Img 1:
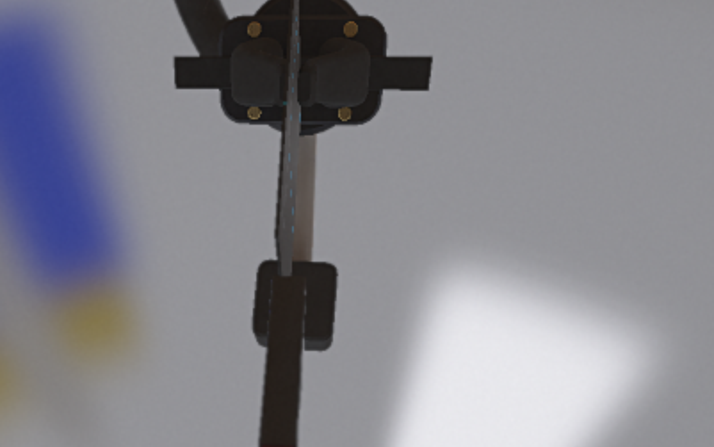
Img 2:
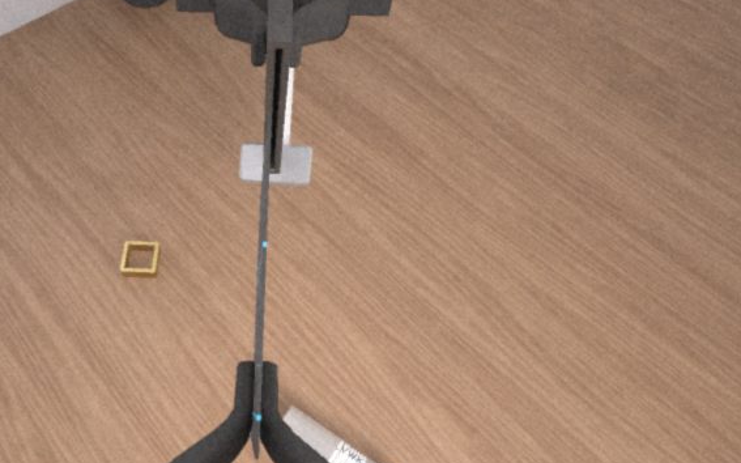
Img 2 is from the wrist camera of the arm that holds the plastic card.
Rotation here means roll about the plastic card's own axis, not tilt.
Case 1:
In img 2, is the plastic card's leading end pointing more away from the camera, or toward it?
away
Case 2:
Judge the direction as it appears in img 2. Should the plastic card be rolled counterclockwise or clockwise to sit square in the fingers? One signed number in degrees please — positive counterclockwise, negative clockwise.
2
